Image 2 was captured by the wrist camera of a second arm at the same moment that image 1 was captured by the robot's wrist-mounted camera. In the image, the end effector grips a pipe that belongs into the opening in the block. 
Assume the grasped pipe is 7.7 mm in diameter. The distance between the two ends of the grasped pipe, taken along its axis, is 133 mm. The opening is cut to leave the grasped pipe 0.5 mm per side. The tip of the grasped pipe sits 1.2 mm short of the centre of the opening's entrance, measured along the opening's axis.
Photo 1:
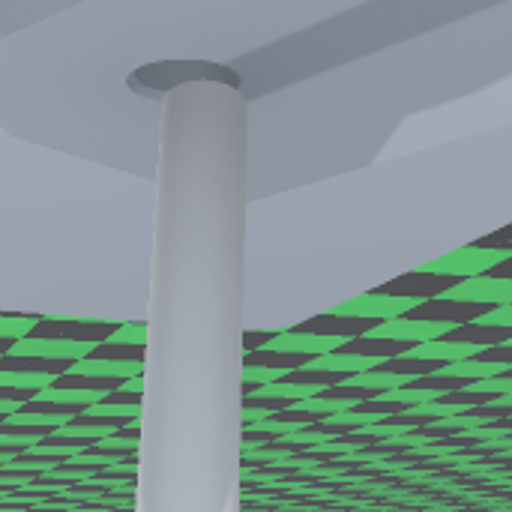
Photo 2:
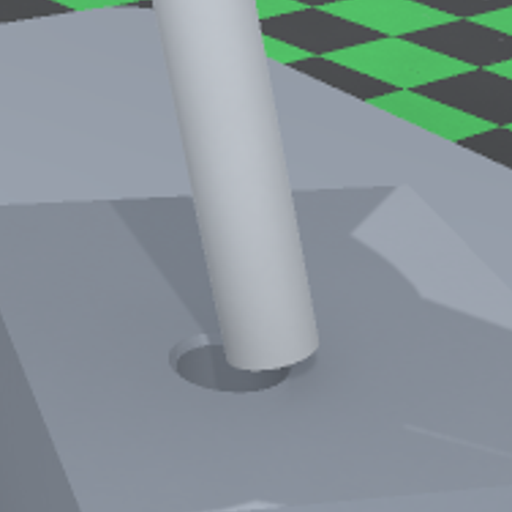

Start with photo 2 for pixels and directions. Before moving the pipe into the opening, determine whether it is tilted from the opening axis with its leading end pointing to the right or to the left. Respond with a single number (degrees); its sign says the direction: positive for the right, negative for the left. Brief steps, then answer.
Leading end at [272, 349]
20 mm back along its center line: [226, 117]
If it were straight, that would be at [297, 120]
The difference has a component of 71.0 px to the left
At about 12.92 px/mm, that's 71.0 / 12.92 = 5.5 mm
Its back end leans asin(5.5 / 20) = 16° that way, so its leading end points to the right
=> +16
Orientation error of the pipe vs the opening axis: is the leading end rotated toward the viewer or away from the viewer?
toward
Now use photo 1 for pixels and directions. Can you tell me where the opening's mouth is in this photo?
[183, 81]
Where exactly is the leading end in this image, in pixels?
[204, 106]
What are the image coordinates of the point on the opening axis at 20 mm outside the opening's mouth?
[185, 301]
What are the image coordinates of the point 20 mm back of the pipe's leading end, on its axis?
[196, 298]
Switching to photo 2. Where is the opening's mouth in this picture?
[229, 361]
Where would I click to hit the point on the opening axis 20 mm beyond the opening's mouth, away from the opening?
[251, 133]
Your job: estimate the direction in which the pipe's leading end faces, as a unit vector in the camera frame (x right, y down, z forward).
[0.21, 0.91, 0.35]
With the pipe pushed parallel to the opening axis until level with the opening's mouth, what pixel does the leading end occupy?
[271, 362]
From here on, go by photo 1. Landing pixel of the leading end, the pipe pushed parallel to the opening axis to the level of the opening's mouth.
[204, 94]
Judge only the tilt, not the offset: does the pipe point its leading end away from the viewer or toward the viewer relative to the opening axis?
away
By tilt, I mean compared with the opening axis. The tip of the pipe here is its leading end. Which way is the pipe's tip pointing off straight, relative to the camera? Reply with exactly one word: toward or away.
away
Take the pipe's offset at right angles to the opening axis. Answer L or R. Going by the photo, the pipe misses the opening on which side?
R
